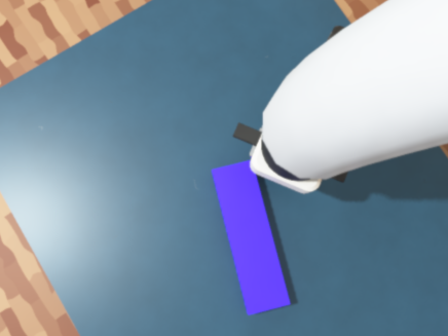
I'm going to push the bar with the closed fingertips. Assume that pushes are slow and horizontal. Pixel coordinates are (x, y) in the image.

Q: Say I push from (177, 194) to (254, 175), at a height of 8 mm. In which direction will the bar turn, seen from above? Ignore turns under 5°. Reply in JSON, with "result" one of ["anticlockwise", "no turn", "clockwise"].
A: {"result": "clockwise"}
